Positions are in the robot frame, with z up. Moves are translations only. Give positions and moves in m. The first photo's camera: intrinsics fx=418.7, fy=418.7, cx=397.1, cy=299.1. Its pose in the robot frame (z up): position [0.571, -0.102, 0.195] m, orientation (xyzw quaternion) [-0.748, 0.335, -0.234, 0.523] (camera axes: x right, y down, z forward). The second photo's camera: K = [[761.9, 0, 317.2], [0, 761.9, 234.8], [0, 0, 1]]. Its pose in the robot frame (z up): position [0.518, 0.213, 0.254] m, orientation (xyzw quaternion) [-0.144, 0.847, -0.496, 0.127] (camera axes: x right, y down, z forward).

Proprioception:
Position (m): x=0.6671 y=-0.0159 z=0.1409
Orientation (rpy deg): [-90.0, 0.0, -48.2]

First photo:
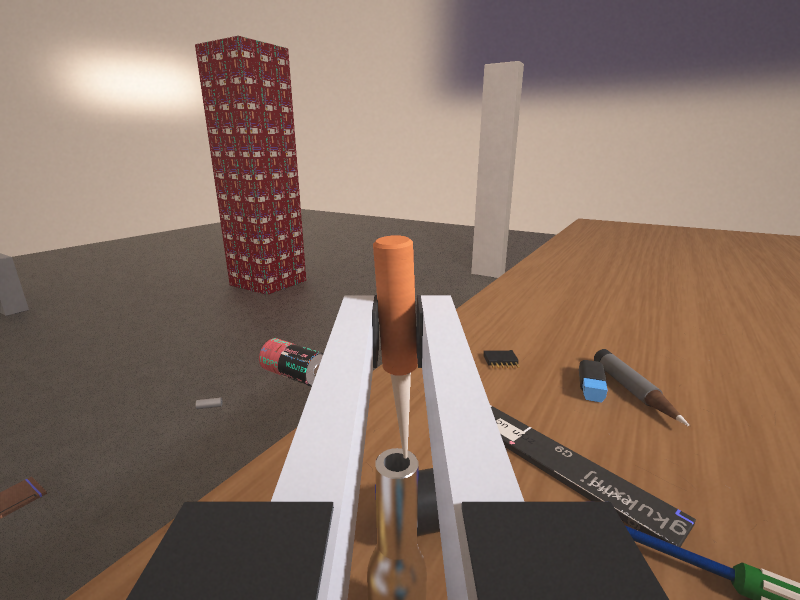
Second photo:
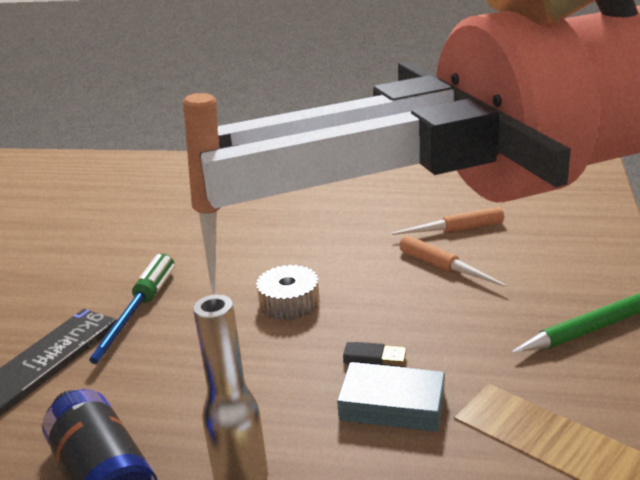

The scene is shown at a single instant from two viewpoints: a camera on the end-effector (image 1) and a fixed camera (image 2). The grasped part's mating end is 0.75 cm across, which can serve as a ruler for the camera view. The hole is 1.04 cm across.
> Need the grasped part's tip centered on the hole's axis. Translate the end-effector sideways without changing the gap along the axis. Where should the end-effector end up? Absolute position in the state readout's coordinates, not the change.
x=0.6661 y=-0.0124 z=0.1409
